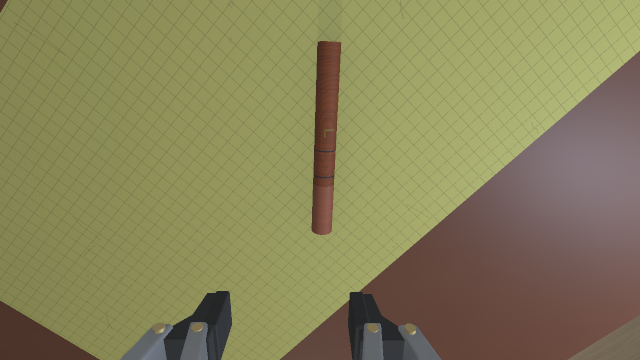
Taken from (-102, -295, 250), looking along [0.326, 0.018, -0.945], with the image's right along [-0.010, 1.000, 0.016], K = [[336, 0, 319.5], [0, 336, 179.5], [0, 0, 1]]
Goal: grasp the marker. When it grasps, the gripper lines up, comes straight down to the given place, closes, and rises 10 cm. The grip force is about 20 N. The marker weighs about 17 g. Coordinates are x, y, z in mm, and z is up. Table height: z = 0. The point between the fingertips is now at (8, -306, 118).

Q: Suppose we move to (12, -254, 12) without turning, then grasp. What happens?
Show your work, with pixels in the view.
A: Open fingertips: (329, 218) and (400, 219)
Their height above the table: 12 mm
Way in: a finger hits the marker at (322, 229).
Answer: A finger hits the marker on the way in.
